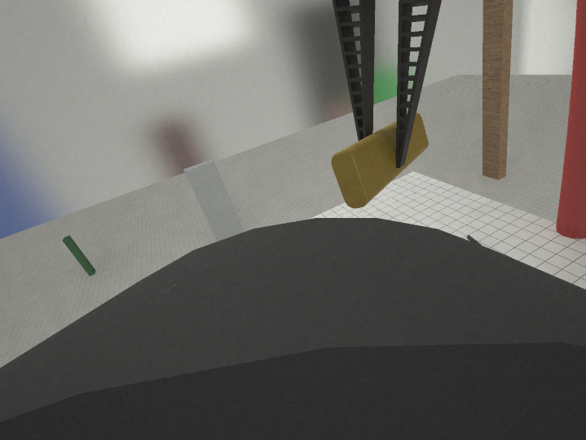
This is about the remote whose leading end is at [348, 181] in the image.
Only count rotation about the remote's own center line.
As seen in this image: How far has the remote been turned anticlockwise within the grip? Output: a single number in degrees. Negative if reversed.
+20
